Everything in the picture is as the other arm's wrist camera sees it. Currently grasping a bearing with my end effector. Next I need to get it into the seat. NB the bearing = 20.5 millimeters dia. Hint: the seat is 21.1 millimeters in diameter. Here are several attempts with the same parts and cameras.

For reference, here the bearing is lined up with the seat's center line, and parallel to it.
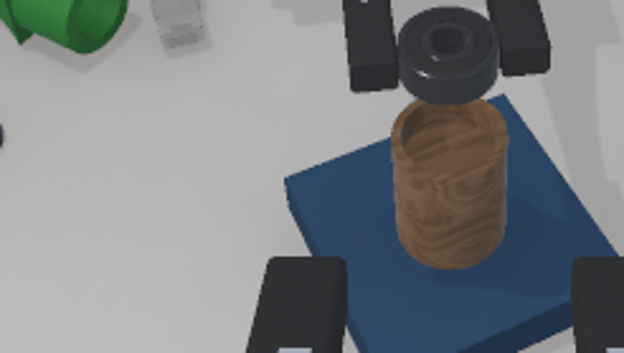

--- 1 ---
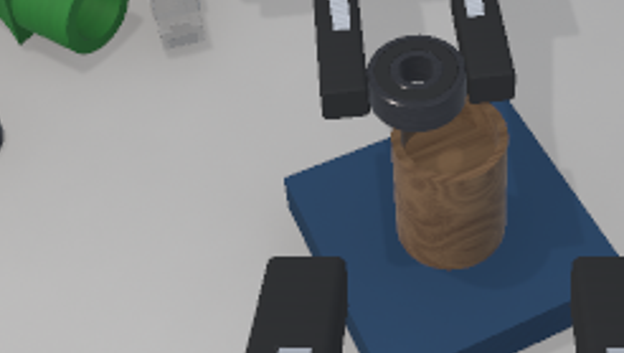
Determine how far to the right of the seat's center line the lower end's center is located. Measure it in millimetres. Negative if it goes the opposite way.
-6.5
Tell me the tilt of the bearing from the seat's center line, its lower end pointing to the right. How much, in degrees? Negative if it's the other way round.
0
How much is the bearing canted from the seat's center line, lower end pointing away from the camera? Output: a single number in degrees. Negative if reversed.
0
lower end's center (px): [417, 94]
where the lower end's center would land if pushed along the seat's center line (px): [418, 125]
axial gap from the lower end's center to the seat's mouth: 9.8 mm
